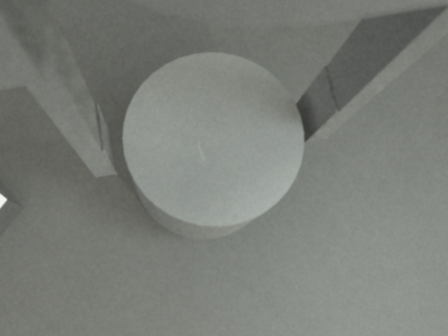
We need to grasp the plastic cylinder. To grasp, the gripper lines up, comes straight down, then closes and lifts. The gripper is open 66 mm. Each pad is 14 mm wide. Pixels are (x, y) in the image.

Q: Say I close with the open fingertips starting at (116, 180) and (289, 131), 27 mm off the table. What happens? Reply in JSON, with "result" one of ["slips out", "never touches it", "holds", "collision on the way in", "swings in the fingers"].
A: {"result": "holds"}
